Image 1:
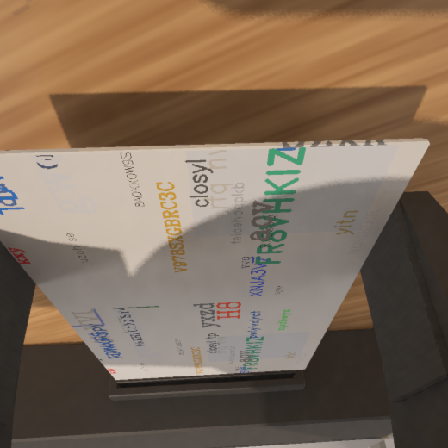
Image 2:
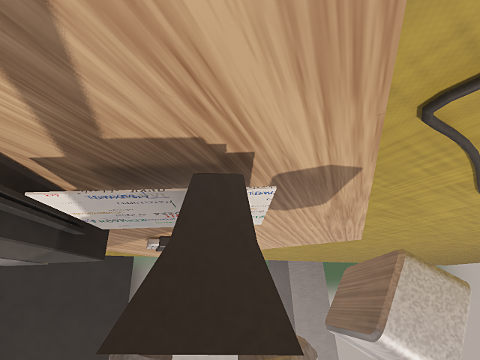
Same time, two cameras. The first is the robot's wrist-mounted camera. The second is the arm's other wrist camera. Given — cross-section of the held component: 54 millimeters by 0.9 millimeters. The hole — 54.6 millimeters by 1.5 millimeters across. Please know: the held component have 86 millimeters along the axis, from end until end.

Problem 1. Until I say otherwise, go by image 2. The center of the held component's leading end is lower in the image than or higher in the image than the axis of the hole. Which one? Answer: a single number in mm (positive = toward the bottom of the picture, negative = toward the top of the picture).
1.0
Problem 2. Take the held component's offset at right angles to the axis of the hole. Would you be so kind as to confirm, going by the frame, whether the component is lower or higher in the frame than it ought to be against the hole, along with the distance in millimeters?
Lower, 1.0 mm
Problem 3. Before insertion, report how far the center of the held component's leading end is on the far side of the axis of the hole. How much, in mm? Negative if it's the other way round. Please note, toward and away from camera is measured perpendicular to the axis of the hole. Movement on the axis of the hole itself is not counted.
1.1
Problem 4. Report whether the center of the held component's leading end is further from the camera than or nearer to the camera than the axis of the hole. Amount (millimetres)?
Further, 1.1 mm
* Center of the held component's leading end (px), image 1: [211, 373]
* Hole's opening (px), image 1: [207, 380]
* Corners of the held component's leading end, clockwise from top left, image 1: [121, 376], [299, 366], [300, 369], [120, 379]
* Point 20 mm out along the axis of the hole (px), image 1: [205, 358]
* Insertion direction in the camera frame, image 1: [-0.02, 0.55, 0.83]
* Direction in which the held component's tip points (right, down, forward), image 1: [-0.02, 0.55, 0.84]
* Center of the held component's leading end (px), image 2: [72, 214]
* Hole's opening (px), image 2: [49, 213]
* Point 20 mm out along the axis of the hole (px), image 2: [96, 211]
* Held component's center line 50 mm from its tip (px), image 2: [186, 211]
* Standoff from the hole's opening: 9.2 mm
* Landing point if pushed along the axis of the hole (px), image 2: [50, 215]
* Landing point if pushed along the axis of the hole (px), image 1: [212, 382]
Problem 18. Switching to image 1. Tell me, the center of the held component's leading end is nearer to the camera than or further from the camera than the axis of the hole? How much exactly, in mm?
Nearer, 0.7 mm
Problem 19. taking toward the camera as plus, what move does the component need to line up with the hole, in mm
-0.7 mm
